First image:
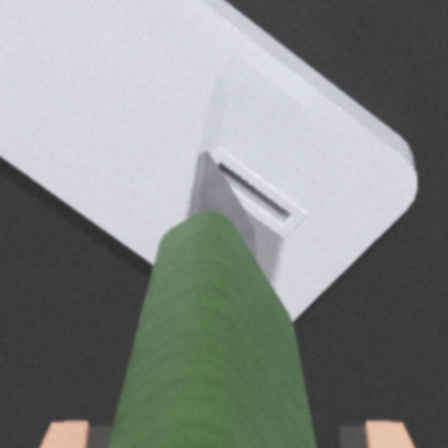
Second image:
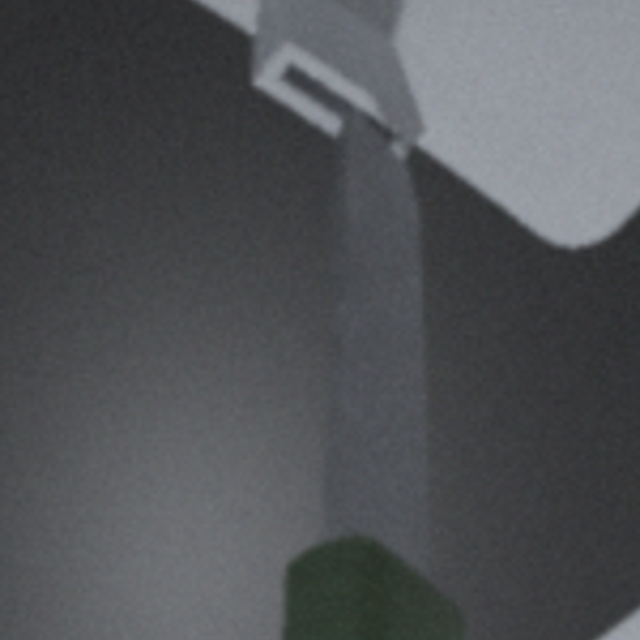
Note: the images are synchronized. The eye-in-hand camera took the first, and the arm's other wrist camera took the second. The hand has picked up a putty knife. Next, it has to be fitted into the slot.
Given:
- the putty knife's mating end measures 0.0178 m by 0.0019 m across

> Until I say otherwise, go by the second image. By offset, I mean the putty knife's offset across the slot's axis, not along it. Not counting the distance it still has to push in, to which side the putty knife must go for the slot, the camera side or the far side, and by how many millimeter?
To the camera side, 4.8 mm.
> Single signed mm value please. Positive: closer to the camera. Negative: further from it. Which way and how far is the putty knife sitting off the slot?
-4.8
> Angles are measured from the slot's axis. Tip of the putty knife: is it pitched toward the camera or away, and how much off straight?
Toward, 17°
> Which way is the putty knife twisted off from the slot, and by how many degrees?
Clockwise, 19°
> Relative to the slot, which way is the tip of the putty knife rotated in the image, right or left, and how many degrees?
Right, 7 degrees
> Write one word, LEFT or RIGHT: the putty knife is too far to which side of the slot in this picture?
RIGHT
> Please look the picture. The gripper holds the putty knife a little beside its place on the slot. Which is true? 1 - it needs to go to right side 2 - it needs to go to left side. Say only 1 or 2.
2
